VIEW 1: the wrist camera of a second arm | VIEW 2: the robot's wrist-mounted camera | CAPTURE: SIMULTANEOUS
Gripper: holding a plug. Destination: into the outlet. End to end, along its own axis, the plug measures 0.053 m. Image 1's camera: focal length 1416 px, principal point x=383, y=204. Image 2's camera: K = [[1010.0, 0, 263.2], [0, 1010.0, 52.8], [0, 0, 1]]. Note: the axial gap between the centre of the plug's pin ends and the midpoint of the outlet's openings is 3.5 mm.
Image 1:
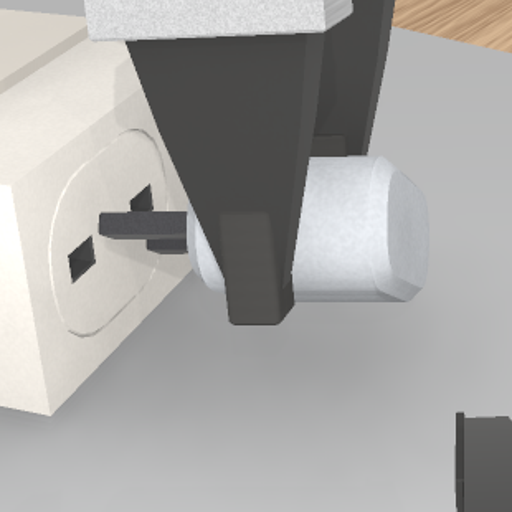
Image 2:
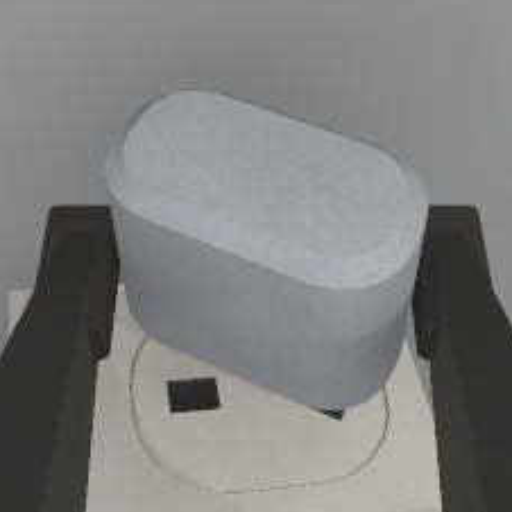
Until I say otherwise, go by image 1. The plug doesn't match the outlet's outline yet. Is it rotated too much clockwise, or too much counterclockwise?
It's rotated too much clockwise.

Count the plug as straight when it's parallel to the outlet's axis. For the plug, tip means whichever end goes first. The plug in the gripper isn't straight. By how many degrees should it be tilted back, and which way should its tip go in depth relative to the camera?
5.5°, tip away from the camera

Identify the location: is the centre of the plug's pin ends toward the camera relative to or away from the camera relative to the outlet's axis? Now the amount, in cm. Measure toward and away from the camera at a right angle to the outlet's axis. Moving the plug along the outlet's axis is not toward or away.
Toward, 0.01 cm

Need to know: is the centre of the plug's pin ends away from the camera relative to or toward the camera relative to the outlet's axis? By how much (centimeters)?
Toward, 0.01 cm

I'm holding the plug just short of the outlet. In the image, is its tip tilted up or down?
Down

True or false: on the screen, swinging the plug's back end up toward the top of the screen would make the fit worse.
True

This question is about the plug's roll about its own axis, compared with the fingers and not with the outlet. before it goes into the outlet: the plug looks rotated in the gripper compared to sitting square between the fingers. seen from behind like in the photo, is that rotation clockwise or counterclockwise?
clockwise

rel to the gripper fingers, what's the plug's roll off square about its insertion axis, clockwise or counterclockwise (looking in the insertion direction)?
clockwise
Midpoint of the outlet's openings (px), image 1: x=113, y=231
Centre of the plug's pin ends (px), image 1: x=129, y=234
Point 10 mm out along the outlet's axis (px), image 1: x=160, y=238
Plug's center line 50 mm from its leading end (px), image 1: x=393, y=231
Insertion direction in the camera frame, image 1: [-0.94, -0.13, 0.32]
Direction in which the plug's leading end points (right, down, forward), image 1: [-0.98, 0.01, 0.22]
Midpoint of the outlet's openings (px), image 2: x=260, y=389
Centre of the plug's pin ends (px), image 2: x=263, y=376
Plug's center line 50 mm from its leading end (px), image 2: x=263, y=182
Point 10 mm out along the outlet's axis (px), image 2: x=269, y=352
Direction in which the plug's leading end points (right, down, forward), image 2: [0.00, 0.72, 0.70]
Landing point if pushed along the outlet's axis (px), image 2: x=260, y=388
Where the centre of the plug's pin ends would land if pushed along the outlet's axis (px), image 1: x=112, y=231

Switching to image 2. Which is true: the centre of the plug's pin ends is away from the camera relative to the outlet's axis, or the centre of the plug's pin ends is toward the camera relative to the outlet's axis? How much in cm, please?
0.00 cm

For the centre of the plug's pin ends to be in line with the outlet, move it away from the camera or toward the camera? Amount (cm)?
0.00 cm
